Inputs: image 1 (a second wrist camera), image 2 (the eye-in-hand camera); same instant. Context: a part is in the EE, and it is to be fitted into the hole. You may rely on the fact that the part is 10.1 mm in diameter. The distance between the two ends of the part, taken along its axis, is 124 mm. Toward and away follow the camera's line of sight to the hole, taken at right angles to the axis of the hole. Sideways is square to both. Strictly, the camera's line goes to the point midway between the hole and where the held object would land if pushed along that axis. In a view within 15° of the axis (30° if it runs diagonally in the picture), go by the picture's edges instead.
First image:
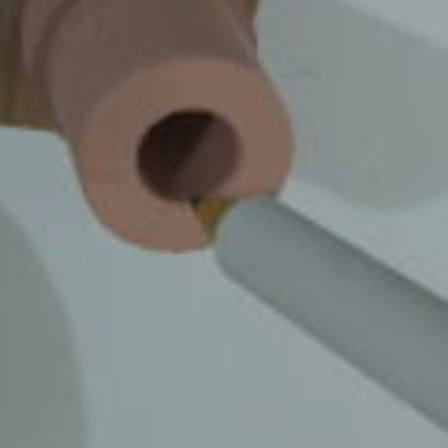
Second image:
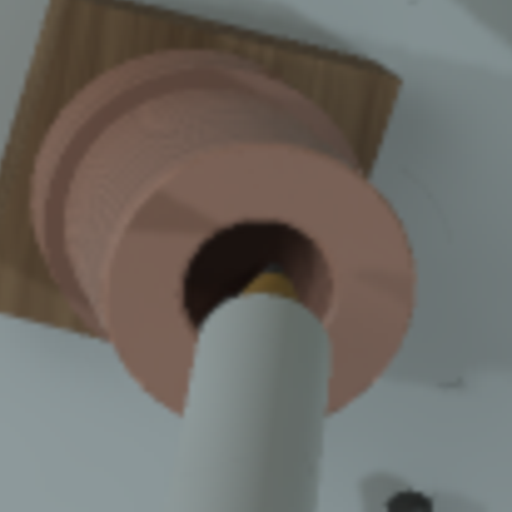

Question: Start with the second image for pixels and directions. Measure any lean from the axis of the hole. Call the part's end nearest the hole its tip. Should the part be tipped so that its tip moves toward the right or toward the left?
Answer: Its tip should move toward the left.

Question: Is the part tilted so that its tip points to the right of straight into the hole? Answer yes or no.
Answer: yes

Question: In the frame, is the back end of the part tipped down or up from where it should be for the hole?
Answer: down

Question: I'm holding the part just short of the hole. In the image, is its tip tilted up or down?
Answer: Up

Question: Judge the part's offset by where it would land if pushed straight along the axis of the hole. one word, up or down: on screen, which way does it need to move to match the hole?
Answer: down
